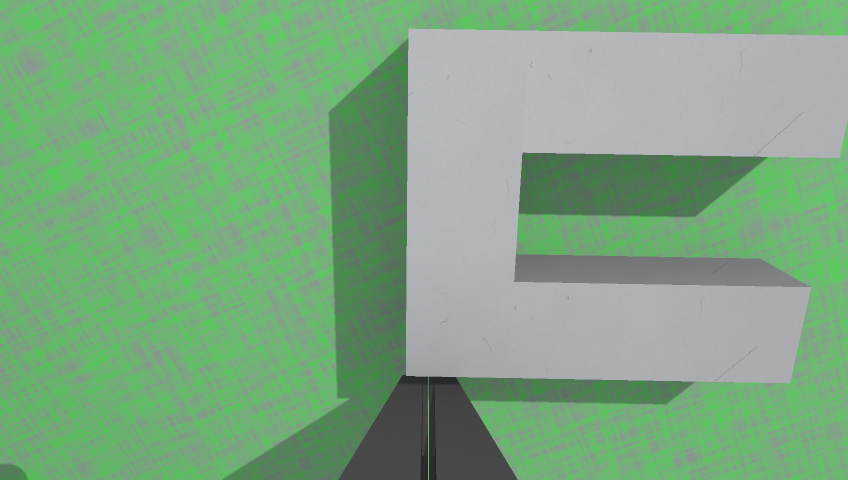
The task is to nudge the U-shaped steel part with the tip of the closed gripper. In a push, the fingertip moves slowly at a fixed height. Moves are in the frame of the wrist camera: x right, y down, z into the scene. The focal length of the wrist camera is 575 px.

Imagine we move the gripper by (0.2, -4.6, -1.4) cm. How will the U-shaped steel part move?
It slides, and turns clockwise by about 30° (seen from above).
